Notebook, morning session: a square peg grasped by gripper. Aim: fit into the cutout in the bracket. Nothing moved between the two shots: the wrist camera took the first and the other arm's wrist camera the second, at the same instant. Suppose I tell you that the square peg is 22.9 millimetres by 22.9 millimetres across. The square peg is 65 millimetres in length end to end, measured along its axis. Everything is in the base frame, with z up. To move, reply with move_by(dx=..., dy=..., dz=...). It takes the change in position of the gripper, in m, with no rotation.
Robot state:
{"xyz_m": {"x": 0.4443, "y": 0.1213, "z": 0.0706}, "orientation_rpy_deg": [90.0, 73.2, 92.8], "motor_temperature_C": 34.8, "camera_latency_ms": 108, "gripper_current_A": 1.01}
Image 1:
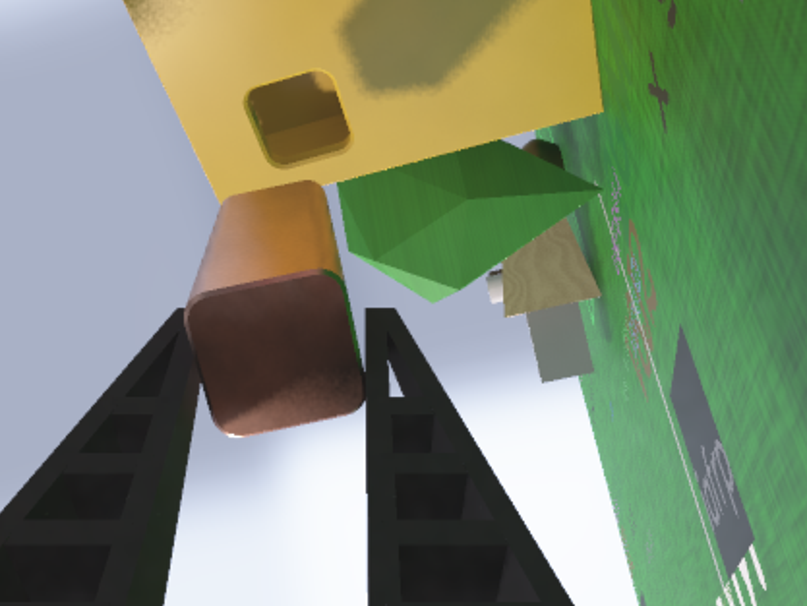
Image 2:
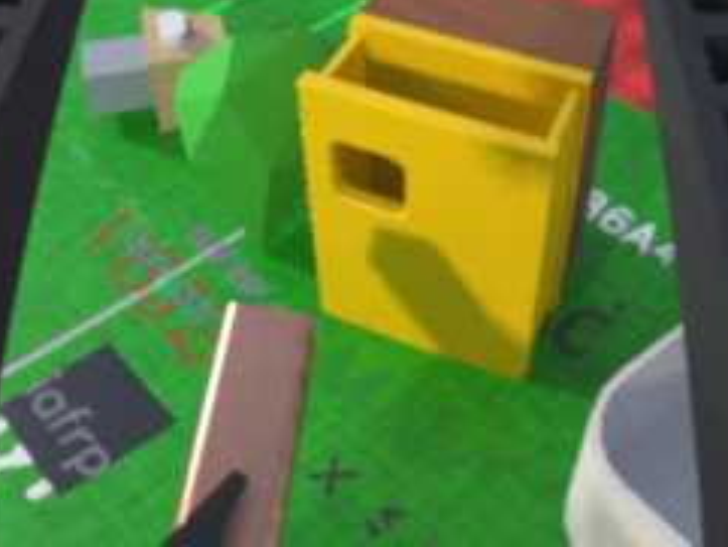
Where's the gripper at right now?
{"x": 0.4443, "y": 0.1213, "z": 0.0706}
